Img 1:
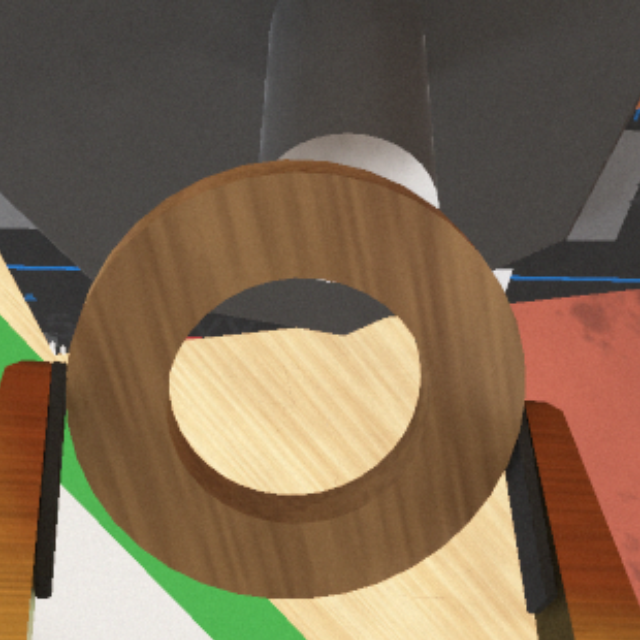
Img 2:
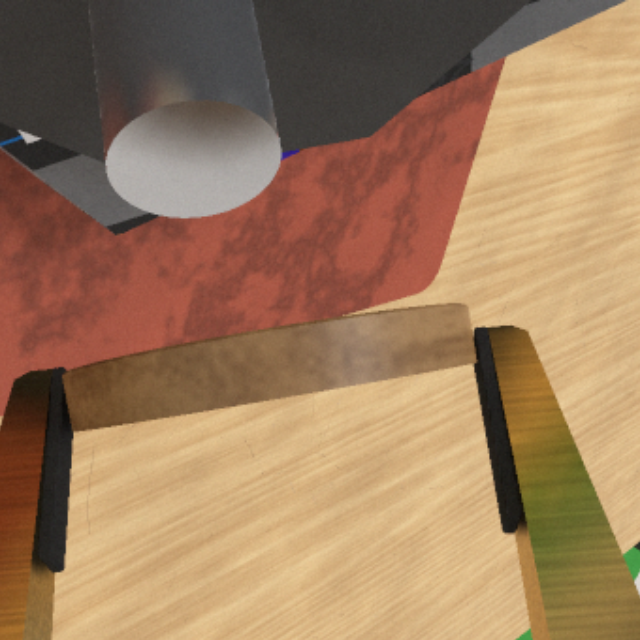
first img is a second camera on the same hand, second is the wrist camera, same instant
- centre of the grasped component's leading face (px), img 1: (295, 383)
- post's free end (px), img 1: (346, 213)
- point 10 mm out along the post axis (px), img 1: (346, 268)
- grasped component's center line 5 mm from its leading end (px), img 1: (299, 402)
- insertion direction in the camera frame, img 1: [0.01, -0.80, 0.60]
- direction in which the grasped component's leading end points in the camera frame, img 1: [-0.09, -0.47, 0.88]
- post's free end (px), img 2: (194, 163)
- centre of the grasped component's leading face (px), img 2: (265, 340)
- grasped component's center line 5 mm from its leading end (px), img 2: (273, 383)
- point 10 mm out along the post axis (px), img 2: (204, 228)
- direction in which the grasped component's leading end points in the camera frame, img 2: [-0.17, -0.98, -0.07]
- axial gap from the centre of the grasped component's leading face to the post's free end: 27.9 mm
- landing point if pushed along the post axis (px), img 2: (232, 148)
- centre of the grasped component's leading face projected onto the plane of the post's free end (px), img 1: (302, 216)

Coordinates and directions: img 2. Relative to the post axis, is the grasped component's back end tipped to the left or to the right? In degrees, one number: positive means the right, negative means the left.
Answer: 0.7

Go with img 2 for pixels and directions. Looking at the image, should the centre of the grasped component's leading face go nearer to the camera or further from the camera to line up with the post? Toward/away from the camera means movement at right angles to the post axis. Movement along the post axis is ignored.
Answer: further

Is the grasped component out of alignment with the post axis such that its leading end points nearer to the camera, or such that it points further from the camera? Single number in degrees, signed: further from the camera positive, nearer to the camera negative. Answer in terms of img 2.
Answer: -25.7

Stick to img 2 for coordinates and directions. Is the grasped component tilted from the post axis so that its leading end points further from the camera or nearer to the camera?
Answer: nearer
